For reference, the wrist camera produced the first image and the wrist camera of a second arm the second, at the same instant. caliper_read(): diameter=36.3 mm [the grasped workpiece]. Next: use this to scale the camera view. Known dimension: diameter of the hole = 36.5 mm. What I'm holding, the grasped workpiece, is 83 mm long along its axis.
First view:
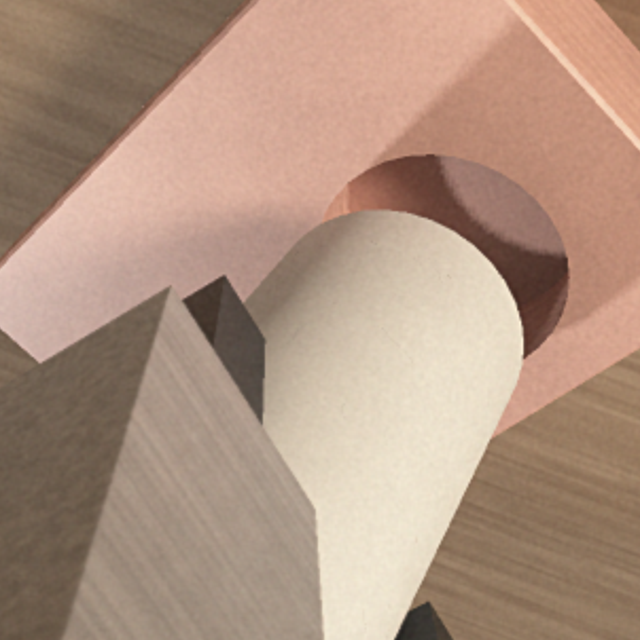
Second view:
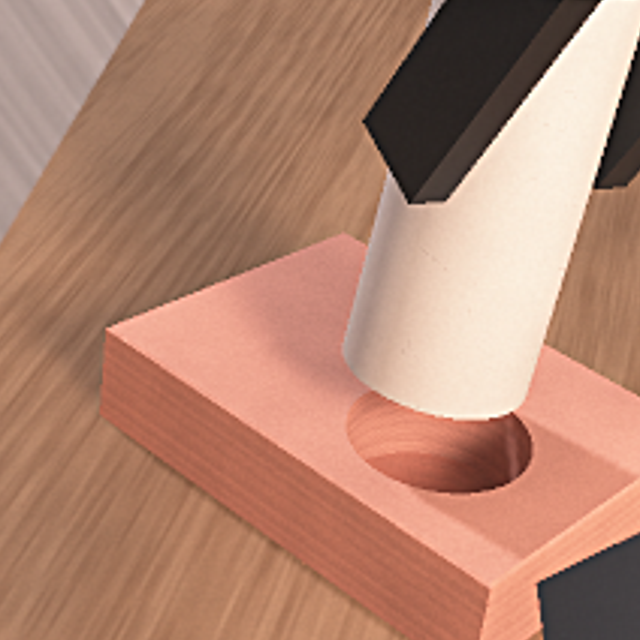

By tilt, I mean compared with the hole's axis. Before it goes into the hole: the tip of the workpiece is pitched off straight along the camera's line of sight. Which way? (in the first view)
Away from the lens
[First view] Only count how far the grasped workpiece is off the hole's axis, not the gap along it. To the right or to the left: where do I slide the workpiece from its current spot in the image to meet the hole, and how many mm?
To the right, 3 mm
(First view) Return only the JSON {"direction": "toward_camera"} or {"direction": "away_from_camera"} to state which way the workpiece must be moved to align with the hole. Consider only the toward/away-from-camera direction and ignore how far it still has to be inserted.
{"direction": "toward_camera"}
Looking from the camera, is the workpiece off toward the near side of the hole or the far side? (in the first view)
Far side
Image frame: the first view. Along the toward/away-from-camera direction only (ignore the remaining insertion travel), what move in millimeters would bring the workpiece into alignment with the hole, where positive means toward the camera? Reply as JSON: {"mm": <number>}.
{"mm": 4}
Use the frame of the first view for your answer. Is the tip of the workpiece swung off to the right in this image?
Yes.
